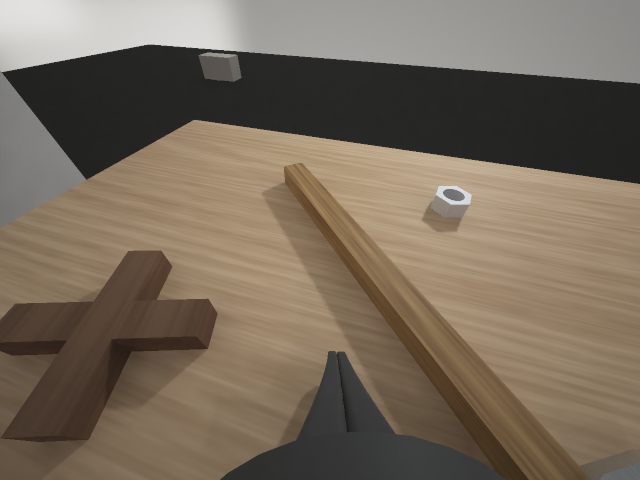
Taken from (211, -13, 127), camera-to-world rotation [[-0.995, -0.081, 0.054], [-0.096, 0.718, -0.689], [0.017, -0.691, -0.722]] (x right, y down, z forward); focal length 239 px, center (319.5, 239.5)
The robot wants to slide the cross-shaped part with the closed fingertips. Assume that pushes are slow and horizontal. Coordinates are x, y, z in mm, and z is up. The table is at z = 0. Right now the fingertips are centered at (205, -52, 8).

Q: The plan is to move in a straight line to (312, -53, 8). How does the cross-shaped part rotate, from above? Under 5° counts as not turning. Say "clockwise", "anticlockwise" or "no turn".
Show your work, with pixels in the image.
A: The push goes from (336, 357) to (122, 331).
In the image, it goes mostly left.
The center of mass is at (112, 326).
The push's line passes through the center of mass.
Pushing left, through the center of mass, slides it with almost no turn.
Answer: no turn
